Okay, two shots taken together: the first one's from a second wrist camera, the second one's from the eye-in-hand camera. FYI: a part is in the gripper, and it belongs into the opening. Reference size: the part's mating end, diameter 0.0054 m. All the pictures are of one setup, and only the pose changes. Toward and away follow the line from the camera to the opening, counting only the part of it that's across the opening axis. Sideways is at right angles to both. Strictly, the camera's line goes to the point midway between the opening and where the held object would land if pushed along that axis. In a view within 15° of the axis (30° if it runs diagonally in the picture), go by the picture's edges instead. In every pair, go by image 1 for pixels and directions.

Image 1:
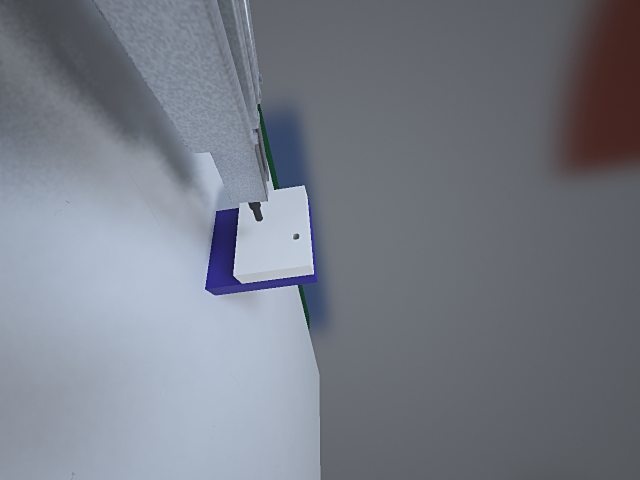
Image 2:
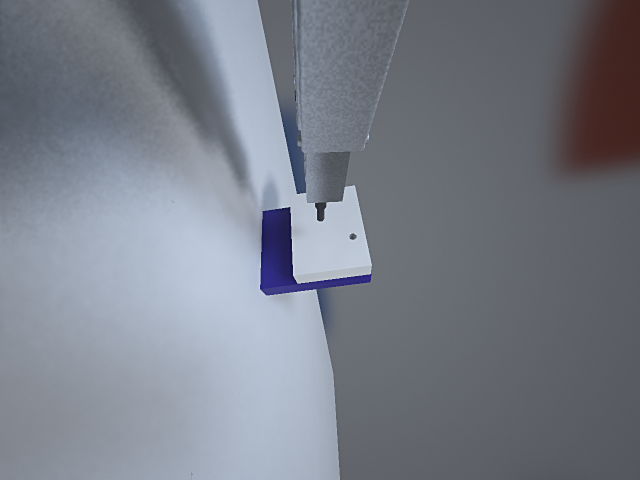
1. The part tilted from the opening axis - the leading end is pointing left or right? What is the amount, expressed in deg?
8 deg left
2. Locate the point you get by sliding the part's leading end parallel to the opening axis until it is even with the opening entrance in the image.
(268, 234)
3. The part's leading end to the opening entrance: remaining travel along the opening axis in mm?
21.6 mm

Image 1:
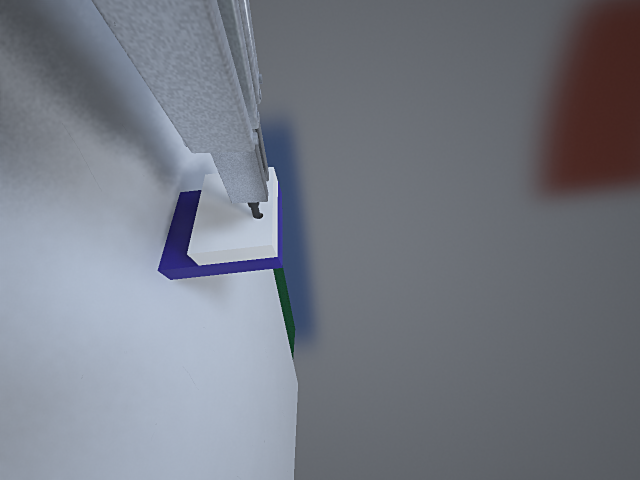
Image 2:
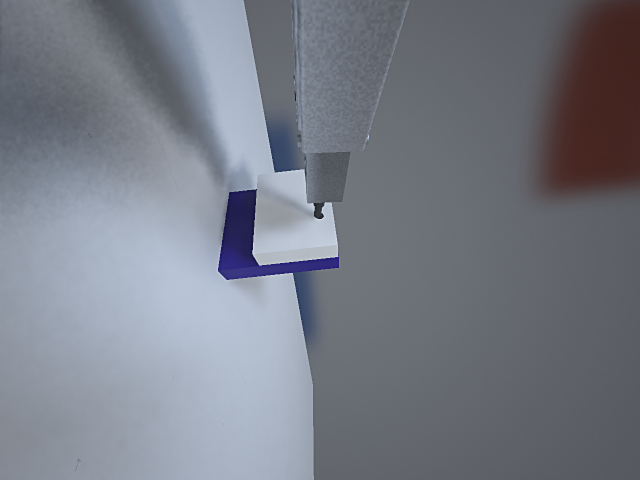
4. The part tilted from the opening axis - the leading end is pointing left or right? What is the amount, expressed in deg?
6 deg left
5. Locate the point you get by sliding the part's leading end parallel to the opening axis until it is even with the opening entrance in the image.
(256, 216)
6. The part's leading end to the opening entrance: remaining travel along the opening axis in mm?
0.6 mm
